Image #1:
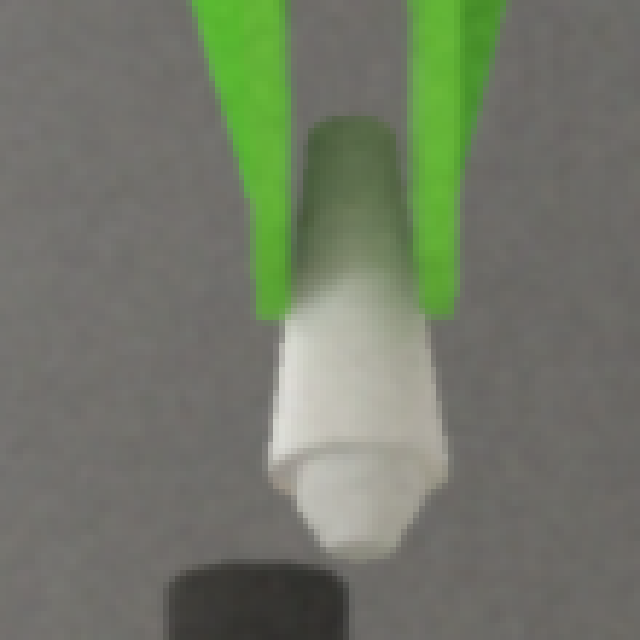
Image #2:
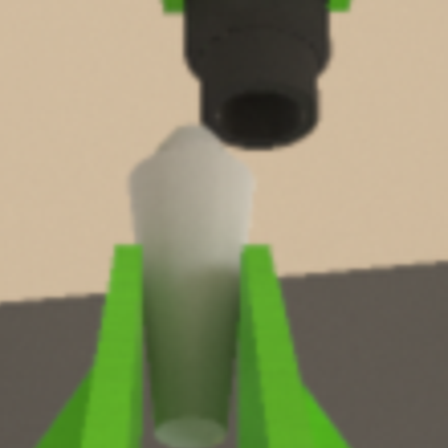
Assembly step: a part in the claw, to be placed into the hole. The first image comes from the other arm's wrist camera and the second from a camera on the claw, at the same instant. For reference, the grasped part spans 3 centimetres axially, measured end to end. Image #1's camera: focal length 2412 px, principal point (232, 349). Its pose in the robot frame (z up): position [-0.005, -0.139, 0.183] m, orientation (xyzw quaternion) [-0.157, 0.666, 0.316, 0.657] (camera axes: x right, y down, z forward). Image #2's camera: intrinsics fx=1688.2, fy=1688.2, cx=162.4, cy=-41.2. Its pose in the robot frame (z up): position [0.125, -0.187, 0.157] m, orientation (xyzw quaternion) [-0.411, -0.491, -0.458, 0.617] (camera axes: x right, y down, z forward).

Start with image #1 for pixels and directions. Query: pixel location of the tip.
(360, 550)
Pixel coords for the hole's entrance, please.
(257, 589)
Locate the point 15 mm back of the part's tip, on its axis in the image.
(355, 333)
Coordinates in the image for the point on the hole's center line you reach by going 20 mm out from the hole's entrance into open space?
(256, 300)
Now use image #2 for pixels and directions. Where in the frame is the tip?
(191, 137)
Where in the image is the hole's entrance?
(259, 116)
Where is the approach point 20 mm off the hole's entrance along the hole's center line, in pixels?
(265, 304)
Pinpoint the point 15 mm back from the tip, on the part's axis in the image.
(191, 277)
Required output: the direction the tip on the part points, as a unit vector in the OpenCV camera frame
[0.01, -0.76, 0.66]
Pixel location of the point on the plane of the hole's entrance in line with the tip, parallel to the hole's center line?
(191, 115)
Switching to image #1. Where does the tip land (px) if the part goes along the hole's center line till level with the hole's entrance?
(361, 587)
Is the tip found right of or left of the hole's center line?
right
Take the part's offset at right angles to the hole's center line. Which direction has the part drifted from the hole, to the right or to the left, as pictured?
It has drifted to the right.
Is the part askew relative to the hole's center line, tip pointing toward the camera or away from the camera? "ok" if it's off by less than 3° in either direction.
ok
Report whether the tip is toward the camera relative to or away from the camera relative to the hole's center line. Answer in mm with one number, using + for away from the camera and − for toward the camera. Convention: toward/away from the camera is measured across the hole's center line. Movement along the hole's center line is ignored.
0
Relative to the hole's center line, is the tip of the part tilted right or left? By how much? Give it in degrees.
0°
